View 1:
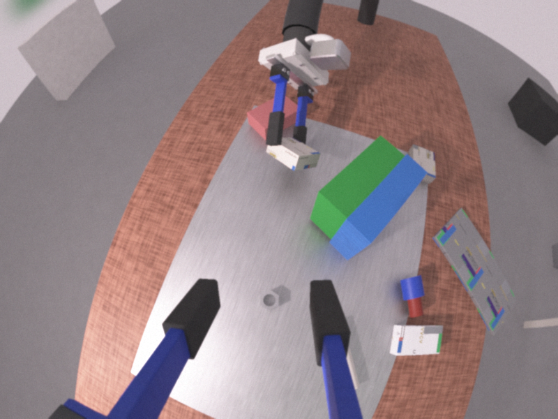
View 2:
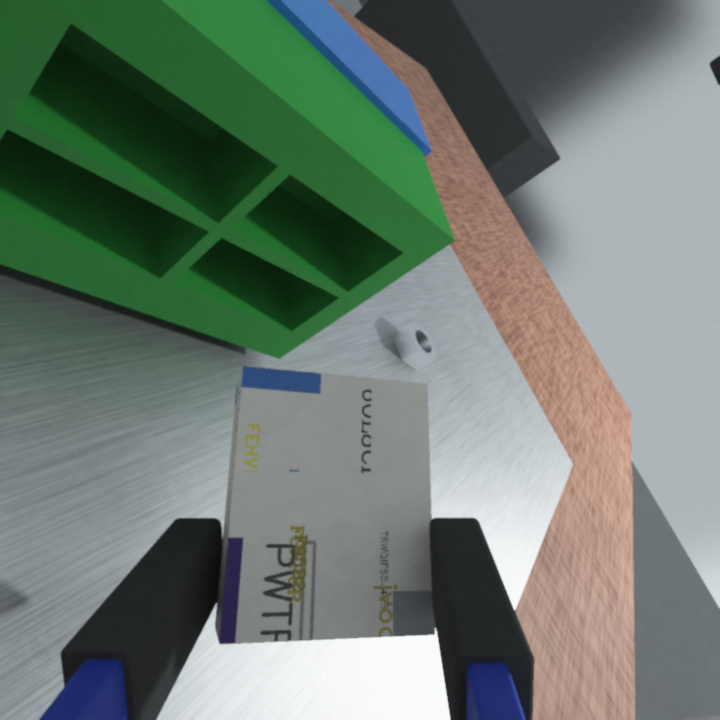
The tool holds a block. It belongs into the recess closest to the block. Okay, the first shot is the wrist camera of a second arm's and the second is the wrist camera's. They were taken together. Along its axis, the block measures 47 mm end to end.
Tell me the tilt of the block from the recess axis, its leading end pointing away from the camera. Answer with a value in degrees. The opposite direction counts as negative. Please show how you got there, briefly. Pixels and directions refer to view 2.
If it were straight, the block would be seen about 64° from end-on
It's seen about 74° from end-on
Its rear end leans 74 - 64 = 10° away from the camera, so its leading end points toward the camera
=> -10
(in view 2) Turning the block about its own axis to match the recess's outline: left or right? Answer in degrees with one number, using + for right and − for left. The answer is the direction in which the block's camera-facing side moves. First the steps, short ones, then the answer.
Across its leading end, its midline runs from [239, 377] to [411, 393]
Matched to the recess, that would run from [260, 364] to [383, 403]
So it's rolled about 33° left
=> 33
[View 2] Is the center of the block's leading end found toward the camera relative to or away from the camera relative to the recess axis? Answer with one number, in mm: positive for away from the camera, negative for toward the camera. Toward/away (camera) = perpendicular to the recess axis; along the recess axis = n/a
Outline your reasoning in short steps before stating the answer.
View 2: leading end at [329, 386], recess at [323, 242]
View 1: leading end at [308, 161], recess at [334, 184]
Let g be the gap along the axis, d the offset away from view 2's camera, and s the offset to the right in view 2
s ≈ -5.0 mm
In view 2 it looks 29.4 mm out along the axis: 0.75 g + 0.66 d + 0.02 s = 29.4
In view 1 it looks 0.4 mm across the axis (down is positive): 0.99 d + 0.15 s = 0.4
Solving: g = 38.3 mm, d = 1.2 mm
=> 1.2
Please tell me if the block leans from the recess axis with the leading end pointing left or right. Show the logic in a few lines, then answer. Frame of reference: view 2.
Leading end at [329, 386]
30 mm back along its center line: [325, 535]
If it were straight, that would be at [356, 529]
The difference has a component of 33.2 px left
At about 5.29 px/mm, that's 33.2 / 5.29 = 6.3 mm
Its rear end leans asin(6.3 / 30) = 12° that way, so its leading end points right
=> Right
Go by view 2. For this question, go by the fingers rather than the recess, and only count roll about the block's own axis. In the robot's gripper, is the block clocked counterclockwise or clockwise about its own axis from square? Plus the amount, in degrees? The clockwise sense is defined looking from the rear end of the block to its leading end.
20 degrees clockwise
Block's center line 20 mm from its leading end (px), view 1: [295, 153]
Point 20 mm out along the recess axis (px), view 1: [319, 171]
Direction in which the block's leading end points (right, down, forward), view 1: [0.66, 0.55, -0.52]
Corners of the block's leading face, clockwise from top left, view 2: [243, 365], [427, 383], [397, 402], [236, 388]
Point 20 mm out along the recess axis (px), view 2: [337, 308]
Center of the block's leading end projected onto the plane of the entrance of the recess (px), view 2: [304, 249]
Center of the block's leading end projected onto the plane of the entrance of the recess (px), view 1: [334, 185]
